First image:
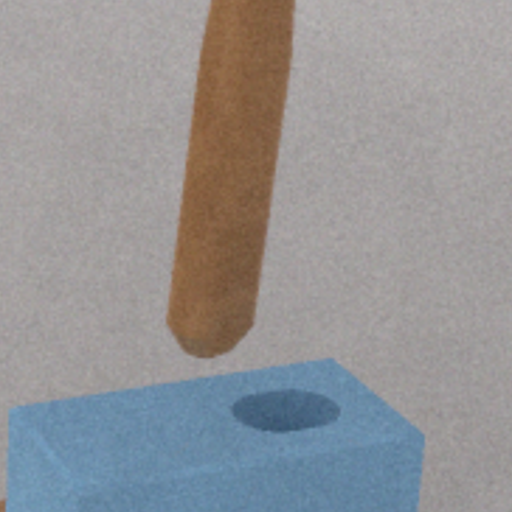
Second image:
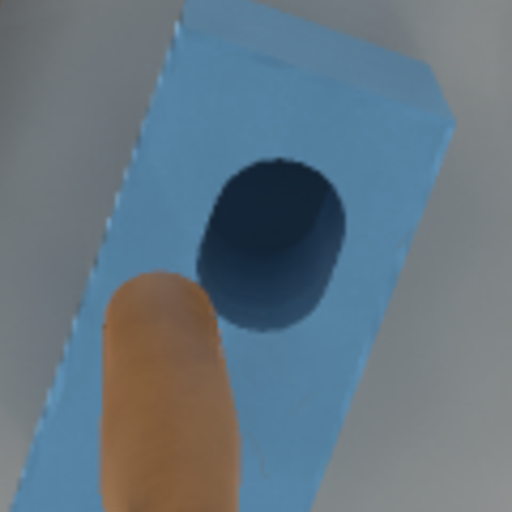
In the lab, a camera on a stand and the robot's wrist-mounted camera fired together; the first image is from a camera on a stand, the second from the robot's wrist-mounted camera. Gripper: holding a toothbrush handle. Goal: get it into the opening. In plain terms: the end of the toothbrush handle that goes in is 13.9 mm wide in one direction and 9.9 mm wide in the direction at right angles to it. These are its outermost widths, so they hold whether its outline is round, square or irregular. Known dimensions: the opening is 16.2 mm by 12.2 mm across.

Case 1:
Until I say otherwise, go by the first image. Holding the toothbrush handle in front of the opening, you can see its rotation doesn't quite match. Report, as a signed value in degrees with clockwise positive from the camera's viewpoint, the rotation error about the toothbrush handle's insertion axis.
-19.1 degrees
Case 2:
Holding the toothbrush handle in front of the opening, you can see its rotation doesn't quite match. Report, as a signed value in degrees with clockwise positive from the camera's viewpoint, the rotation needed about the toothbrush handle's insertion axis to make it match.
+19.1 degrees
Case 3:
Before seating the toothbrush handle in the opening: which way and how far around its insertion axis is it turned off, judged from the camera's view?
counterclockwise 19.1°
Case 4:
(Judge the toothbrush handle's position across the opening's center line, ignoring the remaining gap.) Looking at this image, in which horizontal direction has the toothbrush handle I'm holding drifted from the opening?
To the left.
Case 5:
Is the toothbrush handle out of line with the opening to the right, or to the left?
left
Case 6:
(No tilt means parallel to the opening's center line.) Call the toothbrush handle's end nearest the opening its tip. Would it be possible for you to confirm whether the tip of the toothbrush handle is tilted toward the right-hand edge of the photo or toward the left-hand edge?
It is tilted toward the left-hand edge.
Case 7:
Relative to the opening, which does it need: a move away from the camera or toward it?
toward
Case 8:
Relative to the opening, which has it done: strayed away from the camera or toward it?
away
